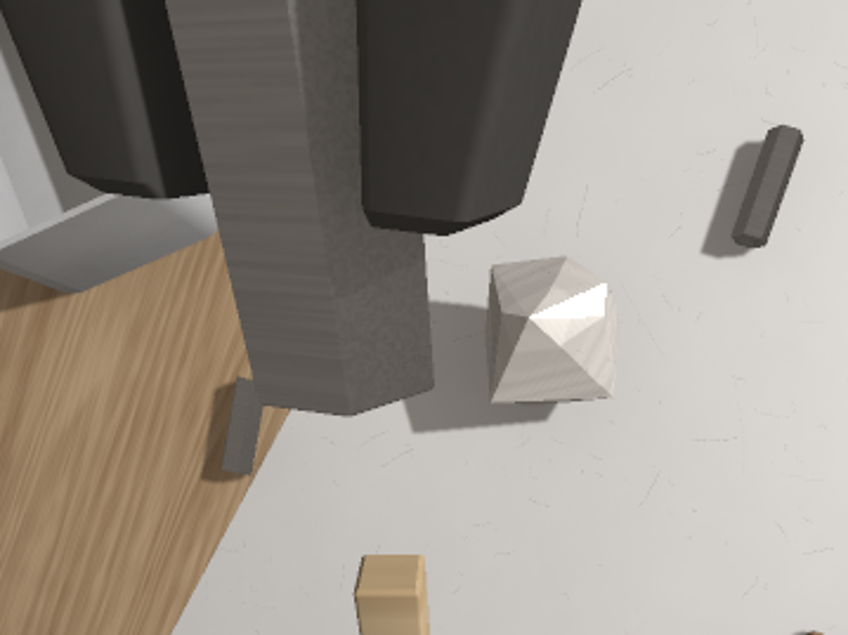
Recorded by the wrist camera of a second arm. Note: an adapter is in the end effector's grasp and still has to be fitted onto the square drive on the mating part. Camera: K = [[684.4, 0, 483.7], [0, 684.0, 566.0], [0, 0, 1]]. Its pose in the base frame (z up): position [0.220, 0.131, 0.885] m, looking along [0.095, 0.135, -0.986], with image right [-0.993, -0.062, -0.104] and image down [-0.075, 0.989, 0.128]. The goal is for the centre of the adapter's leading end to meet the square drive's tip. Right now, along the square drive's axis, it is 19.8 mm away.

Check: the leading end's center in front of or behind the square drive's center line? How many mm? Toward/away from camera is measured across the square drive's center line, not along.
In front, 0.7 mm
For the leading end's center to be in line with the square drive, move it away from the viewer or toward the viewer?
Away
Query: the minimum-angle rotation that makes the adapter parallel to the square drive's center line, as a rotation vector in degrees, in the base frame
[-2, -1, -1]
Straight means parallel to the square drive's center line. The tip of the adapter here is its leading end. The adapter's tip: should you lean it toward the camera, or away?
away
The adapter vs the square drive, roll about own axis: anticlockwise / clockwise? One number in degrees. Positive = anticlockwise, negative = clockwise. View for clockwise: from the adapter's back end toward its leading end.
-20
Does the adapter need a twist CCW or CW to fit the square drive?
It needs a 20° twist CCW.
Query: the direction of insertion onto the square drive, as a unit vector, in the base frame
[0.00, 0.86, -0.51]
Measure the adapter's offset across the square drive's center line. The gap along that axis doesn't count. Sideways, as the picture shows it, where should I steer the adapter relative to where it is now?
Further right
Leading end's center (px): (347, 380)
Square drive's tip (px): (389, 571)
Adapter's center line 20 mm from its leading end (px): (300, 59)
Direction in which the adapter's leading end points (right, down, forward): [0.02, 0.80, 0.60]
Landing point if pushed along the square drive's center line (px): (373, 577)
